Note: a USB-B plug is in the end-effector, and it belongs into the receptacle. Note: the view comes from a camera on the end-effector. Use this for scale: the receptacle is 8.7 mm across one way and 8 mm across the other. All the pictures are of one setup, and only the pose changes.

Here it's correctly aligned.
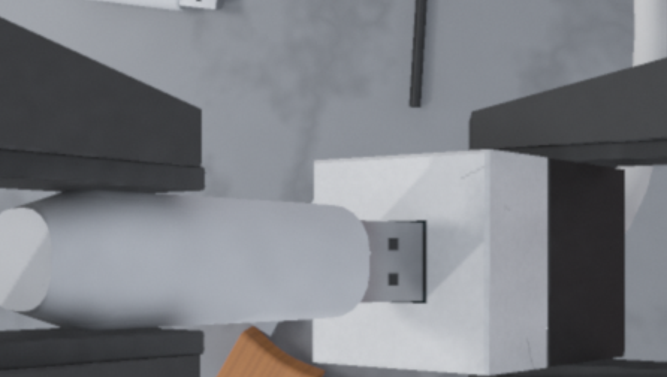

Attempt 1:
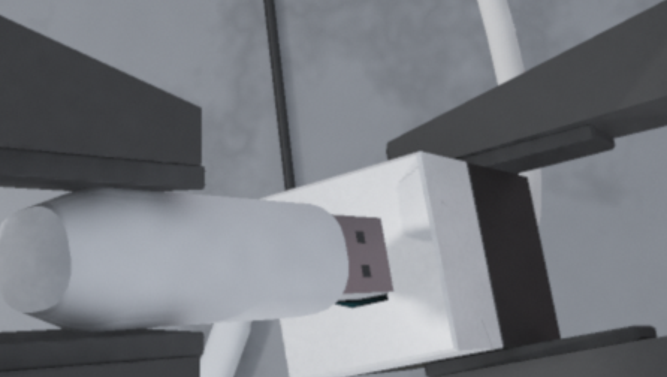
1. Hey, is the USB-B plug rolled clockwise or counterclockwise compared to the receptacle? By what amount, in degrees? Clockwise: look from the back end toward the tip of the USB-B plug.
Clockwise, 2°
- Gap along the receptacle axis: 8 mm

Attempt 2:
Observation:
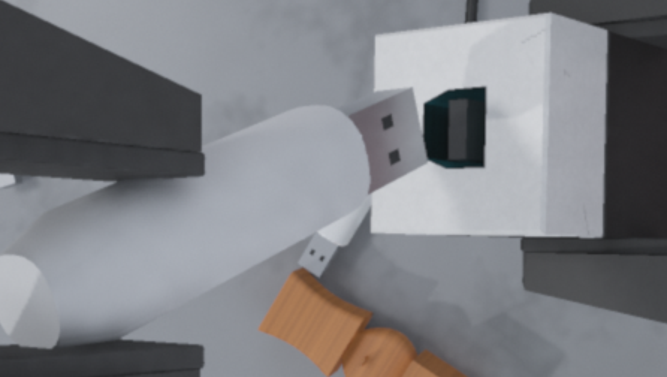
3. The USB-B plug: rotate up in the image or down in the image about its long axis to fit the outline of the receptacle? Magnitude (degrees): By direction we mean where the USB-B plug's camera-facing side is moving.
Down, 1°
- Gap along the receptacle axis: 9 mm

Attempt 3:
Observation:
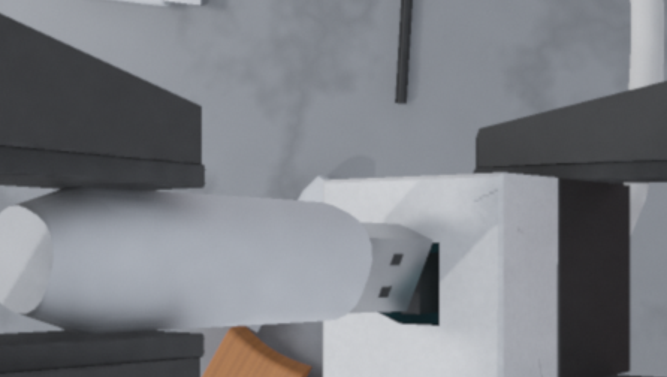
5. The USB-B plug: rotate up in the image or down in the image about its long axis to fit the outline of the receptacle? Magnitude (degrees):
Up, 23°
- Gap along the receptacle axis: 1 mm

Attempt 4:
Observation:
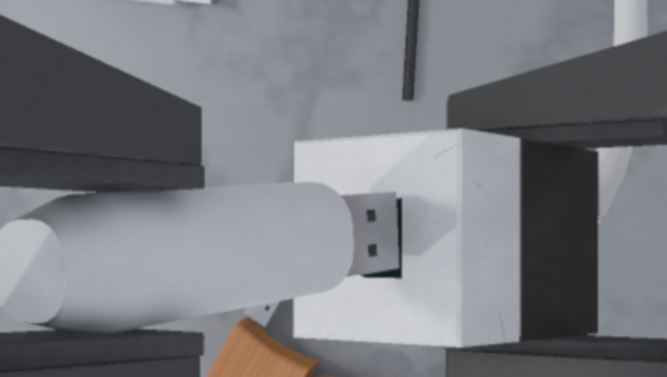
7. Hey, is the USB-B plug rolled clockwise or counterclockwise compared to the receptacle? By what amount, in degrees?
0°
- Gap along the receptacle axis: 2 mm

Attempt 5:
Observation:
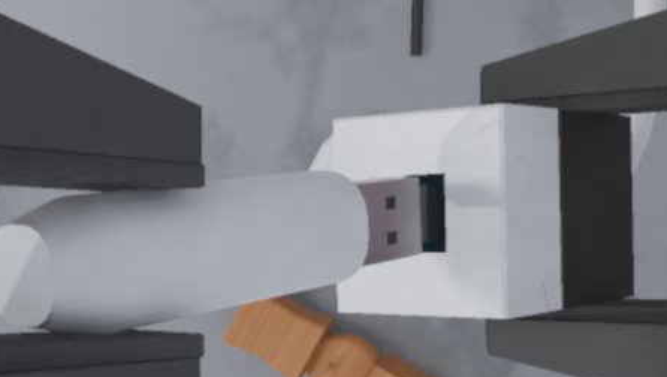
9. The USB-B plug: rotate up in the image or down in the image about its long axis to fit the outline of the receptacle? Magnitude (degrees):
Up, 1°
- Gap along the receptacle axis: 7 mm

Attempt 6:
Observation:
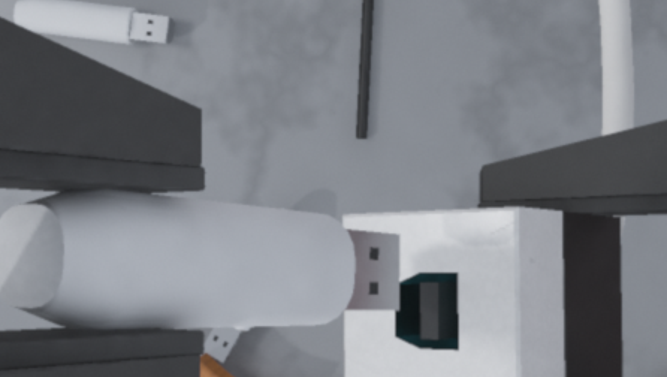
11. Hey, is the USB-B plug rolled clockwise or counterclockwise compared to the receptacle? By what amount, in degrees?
Clockwise, 1°
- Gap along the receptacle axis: 10 mm

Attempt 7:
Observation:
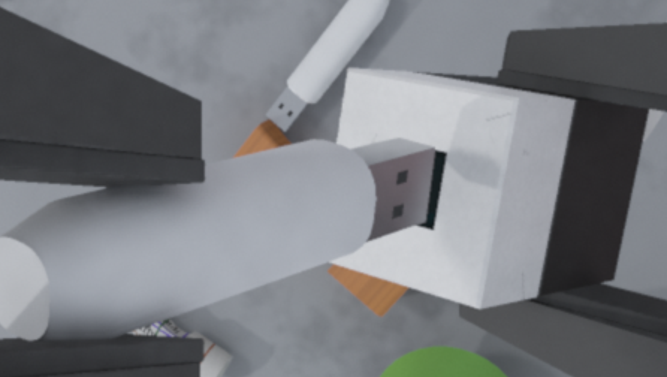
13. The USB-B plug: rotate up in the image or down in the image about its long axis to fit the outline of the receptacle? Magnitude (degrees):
Up, 3°
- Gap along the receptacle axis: 6 mm
